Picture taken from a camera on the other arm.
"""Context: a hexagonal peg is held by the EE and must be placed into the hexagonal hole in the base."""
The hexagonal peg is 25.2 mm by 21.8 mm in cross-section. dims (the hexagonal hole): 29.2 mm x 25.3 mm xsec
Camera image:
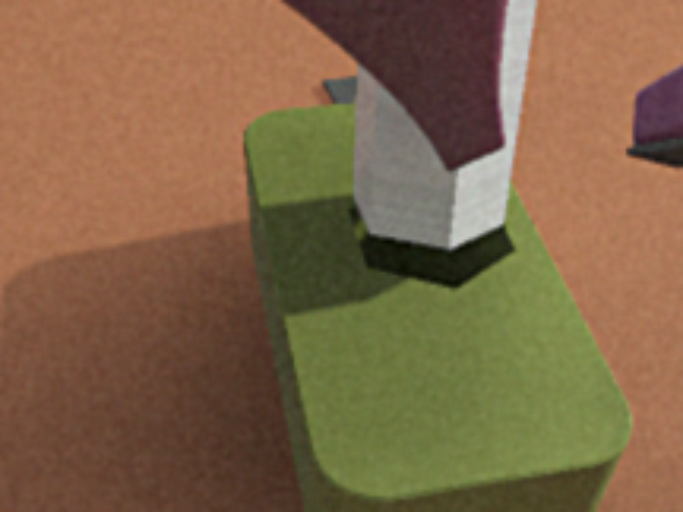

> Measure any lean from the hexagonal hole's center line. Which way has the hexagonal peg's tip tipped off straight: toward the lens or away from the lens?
Toward the lens, by 11.1°.

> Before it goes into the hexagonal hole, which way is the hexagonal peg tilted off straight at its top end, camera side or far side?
Far side

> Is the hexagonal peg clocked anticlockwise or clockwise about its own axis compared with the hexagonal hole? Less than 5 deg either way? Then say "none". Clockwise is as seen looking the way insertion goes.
none

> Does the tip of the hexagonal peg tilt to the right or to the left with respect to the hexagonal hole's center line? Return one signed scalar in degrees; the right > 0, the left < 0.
+1.6

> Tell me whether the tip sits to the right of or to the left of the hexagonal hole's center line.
Left

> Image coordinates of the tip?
(427, 209)

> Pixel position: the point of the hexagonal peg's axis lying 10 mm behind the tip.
(432, 151)

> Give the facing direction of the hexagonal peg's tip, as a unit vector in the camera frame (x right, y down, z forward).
[-0.06, 0.79, 0.61]

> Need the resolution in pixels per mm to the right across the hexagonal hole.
6.0

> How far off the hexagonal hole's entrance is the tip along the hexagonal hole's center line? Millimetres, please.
4 mm

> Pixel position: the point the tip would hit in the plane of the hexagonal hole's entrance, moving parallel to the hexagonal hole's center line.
(424, 230)
